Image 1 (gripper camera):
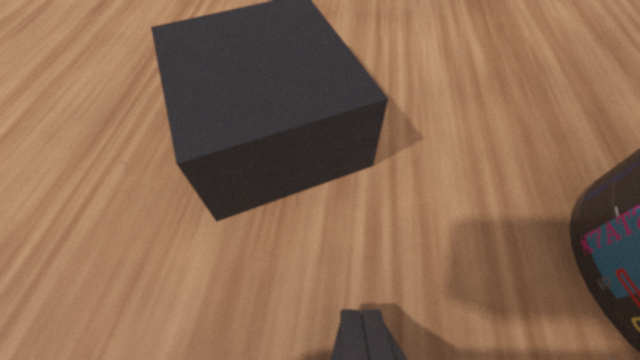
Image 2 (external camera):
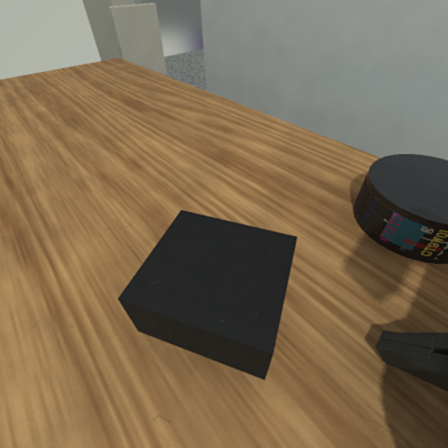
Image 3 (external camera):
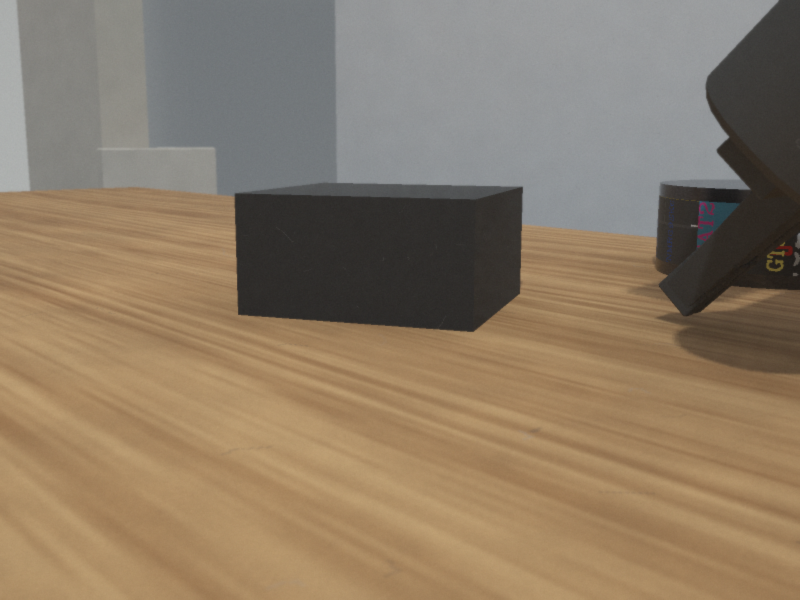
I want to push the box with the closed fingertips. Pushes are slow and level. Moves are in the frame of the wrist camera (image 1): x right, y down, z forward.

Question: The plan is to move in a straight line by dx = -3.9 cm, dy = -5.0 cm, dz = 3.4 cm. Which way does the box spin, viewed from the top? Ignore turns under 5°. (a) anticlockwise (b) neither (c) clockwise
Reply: c

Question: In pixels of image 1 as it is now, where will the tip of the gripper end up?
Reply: (250, 160)

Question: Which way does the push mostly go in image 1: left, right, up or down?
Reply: up

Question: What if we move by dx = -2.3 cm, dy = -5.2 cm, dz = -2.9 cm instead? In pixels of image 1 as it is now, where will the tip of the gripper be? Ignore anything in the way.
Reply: (256, 128)

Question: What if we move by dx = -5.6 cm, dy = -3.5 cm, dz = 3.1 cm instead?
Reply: (206, 197)

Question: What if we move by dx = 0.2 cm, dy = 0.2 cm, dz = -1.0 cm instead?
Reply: (372, 355)
